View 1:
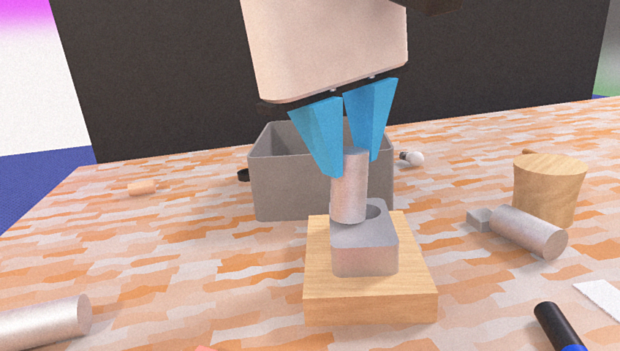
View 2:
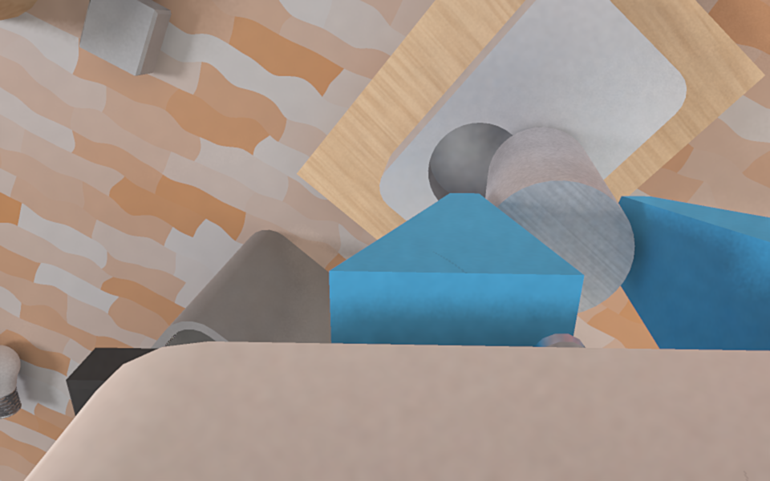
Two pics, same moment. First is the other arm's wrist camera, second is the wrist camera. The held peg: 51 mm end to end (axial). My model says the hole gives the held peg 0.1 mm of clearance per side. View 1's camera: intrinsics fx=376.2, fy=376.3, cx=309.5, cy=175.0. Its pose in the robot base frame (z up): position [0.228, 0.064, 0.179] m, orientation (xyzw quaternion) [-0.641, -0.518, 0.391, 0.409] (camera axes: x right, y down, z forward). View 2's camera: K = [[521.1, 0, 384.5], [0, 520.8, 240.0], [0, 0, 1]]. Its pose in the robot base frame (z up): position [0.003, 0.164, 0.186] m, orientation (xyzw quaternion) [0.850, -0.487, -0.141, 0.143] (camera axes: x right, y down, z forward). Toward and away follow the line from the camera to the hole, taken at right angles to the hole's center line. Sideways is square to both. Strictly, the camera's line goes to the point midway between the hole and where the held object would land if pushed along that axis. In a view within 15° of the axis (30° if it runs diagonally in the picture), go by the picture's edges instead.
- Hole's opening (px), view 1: x=363, y=211
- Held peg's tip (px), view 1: x=347, y=216
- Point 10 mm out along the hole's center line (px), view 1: x=363, y=199
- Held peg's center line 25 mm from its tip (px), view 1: x=349, y=184
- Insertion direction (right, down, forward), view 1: [0.08, 0.93, 0.36]
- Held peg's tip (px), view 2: x=538, y=176
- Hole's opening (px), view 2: x=477, y=172
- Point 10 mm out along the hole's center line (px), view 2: x=479, y=182
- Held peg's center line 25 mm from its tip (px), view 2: x=544, y=206
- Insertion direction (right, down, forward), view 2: [0.10, -0.38, 0.92]
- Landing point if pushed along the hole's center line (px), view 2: x=537, y=175
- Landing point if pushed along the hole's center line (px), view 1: x=347, y=218
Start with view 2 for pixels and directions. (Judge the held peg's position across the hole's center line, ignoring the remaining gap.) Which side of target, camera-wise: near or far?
Far.
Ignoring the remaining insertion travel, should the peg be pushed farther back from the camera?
No.
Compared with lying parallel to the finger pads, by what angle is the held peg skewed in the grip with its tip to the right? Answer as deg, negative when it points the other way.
12
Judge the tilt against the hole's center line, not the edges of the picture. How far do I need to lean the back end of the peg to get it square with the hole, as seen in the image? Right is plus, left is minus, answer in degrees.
6°
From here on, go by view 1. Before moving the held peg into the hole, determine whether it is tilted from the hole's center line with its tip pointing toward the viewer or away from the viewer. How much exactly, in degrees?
Toward, 4°
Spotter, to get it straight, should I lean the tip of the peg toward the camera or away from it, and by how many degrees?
Away from the camera, 4°
